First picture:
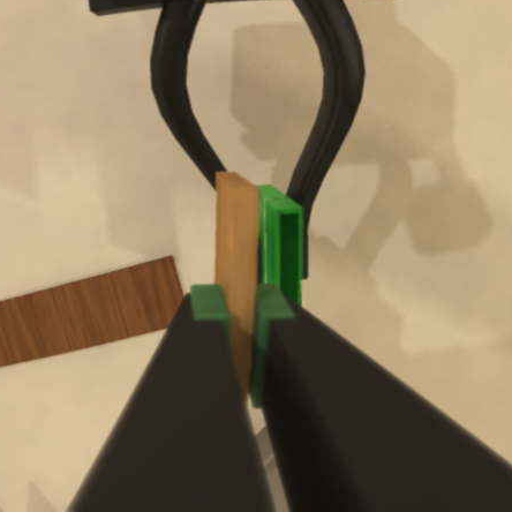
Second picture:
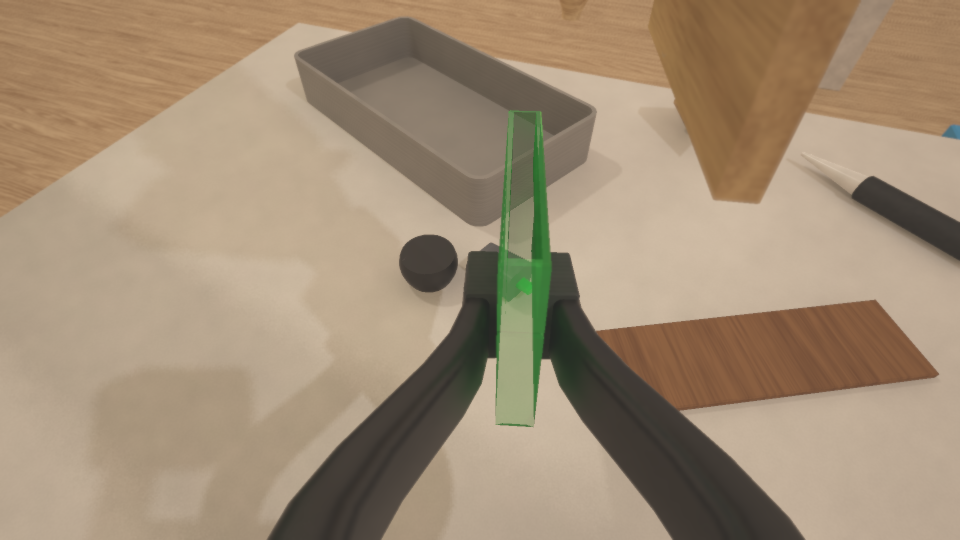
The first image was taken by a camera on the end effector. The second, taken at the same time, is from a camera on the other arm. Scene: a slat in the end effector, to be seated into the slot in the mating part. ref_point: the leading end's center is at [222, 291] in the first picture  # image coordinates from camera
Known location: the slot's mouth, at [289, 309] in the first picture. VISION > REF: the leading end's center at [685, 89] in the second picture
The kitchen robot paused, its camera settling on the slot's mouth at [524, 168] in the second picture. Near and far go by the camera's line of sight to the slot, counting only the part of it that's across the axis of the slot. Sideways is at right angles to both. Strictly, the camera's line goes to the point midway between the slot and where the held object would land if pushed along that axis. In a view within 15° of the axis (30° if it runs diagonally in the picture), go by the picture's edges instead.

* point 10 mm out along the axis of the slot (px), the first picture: [297, 323]
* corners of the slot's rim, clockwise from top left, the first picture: [279, 214], [298, 212], [294, 390], [278, 392]
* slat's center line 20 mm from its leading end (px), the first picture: [230, 322]
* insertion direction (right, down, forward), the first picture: [0.00, -0.25, 0.97]
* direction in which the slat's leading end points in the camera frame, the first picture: [0.03, -0.20, 0.98]
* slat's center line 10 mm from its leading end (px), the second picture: [708, 15]
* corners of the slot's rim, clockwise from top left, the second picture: [514, 112], [536, 112], [542, 259], [506, 258]
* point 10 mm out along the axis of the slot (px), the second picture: [527, 122]
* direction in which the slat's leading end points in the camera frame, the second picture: [-0.01, 0.73, 0.68]
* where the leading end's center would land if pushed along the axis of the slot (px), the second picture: [652, 215]
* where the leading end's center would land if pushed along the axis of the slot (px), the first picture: [214, 264]

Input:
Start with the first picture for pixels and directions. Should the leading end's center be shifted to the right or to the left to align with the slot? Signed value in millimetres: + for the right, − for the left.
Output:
+15

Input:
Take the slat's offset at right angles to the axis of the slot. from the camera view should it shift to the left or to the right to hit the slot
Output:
to the right

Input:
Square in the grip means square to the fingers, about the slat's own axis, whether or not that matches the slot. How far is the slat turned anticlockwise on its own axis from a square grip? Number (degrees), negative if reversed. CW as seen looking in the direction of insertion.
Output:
0

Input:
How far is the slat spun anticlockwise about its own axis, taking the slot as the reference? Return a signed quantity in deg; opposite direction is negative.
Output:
-4

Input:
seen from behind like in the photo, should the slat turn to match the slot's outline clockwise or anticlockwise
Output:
anticlockwise

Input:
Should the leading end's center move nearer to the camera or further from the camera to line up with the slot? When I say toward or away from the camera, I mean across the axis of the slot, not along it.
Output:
further

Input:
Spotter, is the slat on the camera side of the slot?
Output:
Yes

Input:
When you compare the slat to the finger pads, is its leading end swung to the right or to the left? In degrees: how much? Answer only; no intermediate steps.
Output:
2° right

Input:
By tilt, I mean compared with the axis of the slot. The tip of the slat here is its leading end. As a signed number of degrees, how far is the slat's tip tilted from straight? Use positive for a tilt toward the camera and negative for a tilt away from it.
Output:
-3°

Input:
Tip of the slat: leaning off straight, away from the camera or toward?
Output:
Away

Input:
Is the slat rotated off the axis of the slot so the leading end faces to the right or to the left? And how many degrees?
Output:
0°
